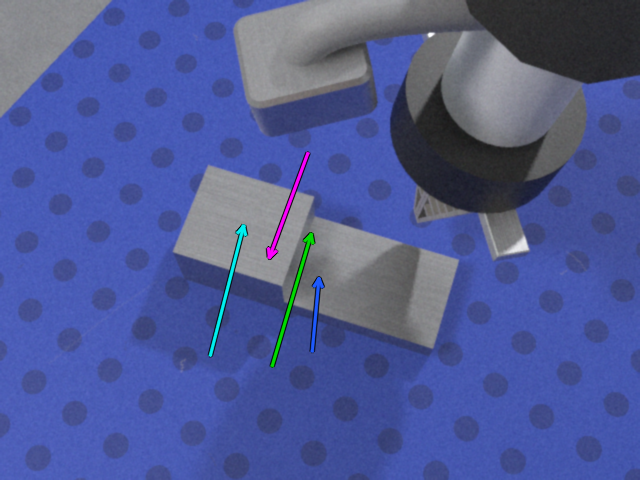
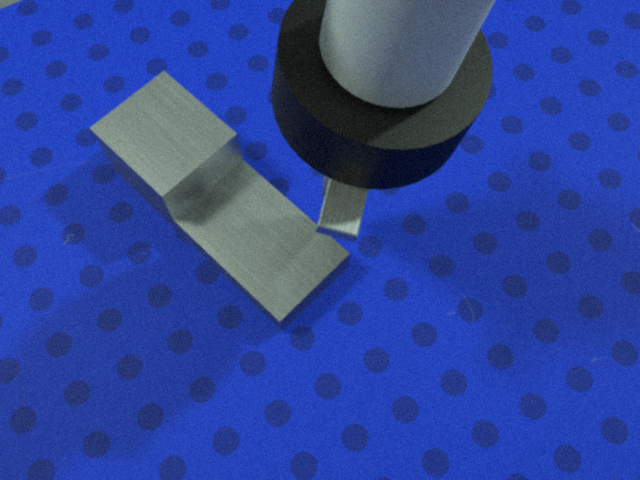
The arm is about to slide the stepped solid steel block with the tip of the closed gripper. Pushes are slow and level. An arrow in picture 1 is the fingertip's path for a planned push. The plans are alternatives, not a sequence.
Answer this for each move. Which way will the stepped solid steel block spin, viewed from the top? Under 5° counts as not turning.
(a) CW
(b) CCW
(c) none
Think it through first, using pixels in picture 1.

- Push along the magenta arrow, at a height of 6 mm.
Center of mass: (291, 255)
Path: (307, 153) to (269, 257)
Looking along the push, its line passes 11 mm right of the center of mass.
Pushing on the right turns it counterclockwise.
Answer: b

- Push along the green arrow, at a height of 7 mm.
Center of mass: (291, 255)
Path: (272, 365) to (311, 234)
Looking along the push, its line passes 5 mm right of the center of mass.
Pushing on the right turns it counterclockwise.
Answer: b

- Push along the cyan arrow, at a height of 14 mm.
Center of mass: (291, 255)
Path: (210, 355) to (243, 226)
Looking along the push, its line passes 26 mm left of the center of mass.
Pushing on the left turns it clockwise.
Answer: a
